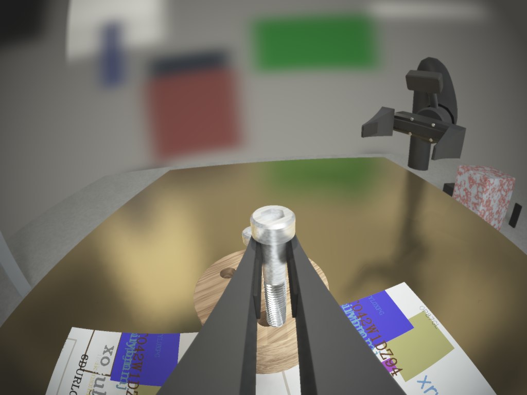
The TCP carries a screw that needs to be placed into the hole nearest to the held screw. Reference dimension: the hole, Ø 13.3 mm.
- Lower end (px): (276, 320)
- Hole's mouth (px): (267, 318)
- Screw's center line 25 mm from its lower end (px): (275, 295)
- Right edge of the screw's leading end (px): (285, 319)
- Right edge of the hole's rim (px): (277, 317)
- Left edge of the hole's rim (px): (256, 319)
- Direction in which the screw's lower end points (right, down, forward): [0.06, 0.90, 0.42]
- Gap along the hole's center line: 0.4 mm
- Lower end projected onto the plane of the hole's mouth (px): (276, 320)
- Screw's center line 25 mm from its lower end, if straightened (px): (274, 294)
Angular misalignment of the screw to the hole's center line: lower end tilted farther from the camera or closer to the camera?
Farther
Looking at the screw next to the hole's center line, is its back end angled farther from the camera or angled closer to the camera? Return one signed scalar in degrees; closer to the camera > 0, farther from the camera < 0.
2.0
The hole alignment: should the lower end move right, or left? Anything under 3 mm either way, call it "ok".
Left
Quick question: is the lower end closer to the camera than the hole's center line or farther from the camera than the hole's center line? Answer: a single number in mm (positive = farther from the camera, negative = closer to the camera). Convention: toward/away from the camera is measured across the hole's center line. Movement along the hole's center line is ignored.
-2.5
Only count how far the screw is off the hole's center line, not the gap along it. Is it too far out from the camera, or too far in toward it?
Too far in toward the camera, 2.5 mm.
